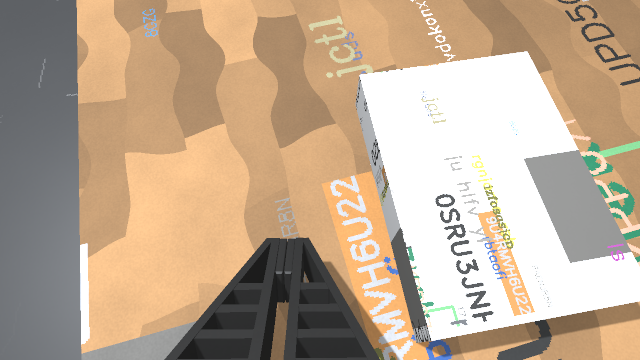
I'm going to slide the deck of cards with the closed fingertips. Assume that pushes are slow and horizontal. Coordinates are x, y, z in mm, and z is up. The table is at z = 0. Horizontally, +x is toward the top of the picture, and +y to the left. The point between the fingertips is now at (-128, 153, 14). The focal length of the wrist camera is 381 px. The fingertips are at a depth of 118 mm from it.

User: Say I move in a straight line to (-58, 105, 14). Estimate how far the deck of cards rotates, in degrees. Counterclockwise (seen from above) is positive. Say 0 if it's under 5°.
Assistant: -31

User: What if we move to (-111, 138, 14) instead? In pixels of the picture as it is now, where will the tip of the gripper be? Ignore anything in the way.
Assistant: (335, 199)

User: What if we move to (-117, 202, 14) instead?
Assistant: (137, 216)
